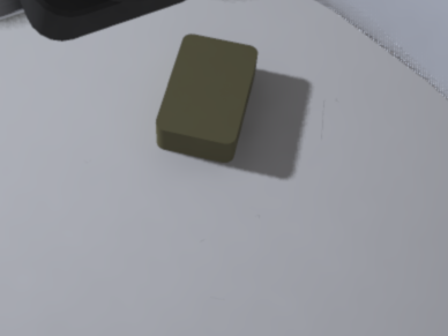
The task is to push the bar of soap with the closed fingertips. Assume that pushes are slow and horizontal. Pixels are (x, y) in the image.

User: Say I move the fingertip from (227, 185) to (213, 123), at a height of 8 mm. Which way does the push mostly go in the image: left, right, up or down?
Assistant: up

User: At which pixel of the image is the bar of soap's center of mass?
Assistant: (207, 96)

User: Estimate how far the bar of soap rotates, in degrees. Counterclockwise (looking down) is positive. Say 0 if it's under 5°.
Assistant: 0
